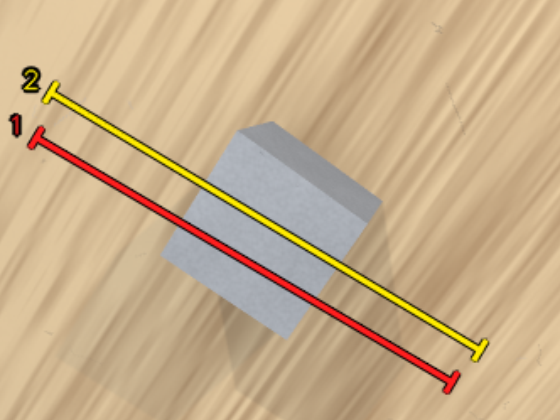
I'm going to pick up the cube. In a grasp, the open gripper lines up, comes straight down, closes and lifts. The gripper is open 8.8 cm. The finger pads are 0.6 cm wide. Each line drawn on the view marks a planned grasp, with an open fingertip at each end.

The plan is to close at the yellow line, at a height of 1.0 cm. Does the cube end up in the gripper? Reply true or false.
true
